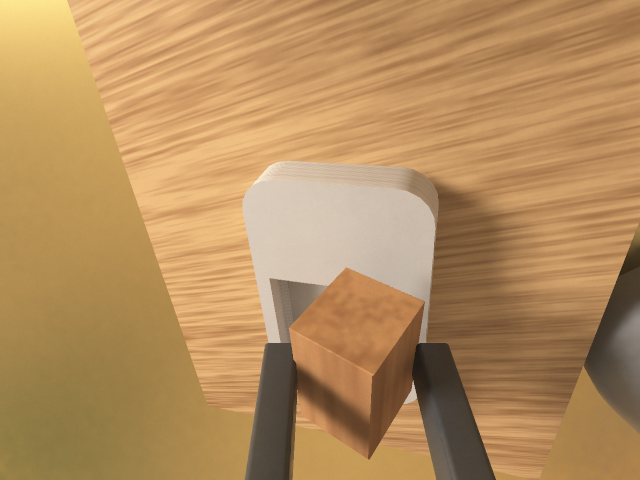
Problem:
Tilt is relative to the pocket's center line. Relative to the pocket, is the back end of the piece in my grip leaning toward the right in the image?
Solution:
No
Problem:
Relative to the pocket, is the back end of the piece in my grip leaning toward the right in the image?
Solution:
No
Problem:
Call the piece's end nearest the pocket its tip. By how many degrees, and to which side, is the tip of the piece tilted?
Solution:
17.7° to the right
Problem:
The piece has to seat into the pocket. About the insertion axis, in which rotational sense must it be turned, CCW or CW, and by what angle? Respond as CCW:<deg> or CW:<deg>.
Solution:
CCW:3.7
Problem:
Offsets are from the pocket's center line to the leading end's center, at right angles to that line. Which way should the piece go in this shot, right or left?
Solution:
It should go left.
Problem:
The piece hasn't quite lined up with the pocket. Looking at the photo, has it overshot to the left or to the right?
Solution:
It has overshot to the right.
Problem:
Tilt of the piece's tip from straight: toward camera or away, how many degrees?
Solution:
Toward, 8.9°
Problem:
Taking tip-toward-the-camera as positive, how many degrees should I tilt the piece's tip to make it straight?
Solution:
-8.9 degrees
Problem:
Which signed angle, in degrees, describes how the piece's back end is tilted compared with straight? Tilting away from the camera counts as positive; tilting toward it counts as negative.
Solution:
+8.9°
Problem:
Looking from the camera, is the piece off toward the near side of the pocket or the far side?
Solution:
Near side
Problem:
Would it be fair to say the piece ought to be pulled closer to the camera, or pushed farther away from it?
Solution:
pushed
